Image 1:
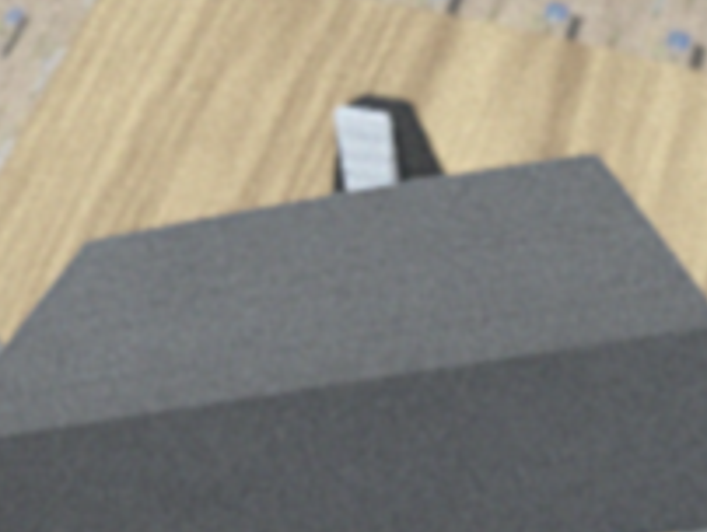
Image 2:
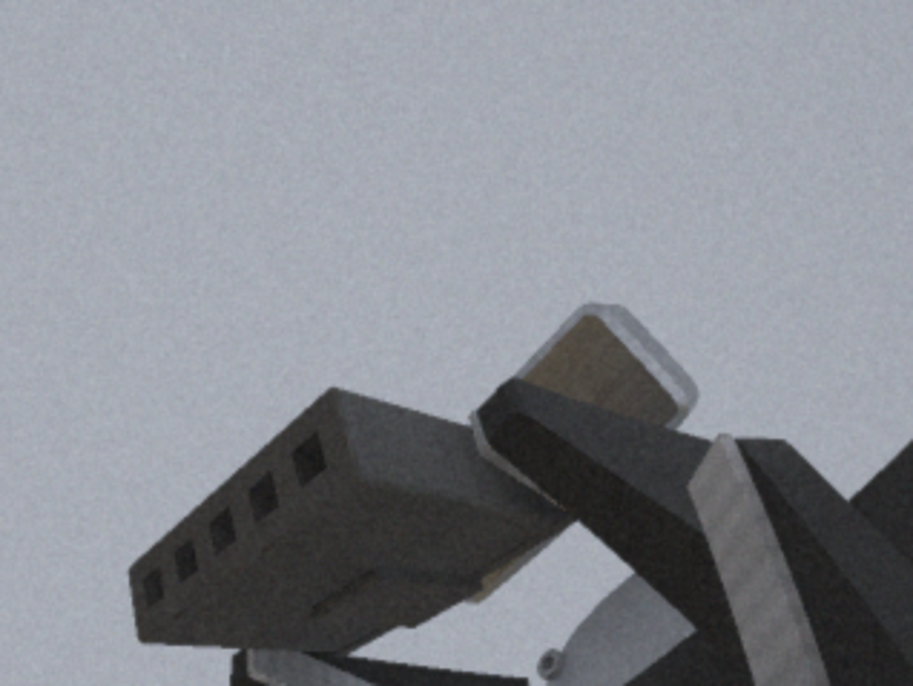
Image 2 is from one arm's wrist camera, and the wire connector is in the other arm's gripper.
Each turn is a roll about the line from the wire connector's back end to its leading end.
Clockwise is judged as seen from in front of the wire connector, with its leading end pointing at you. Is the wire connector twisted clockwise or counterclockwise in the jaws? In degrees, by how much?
12° clockwise

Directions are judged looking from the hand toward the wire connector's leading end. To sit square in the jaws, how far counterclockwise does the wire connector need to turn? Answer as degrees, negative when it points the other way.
-12

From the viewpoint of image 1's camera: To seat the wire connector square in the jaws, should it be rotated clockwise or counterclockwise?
clockwise
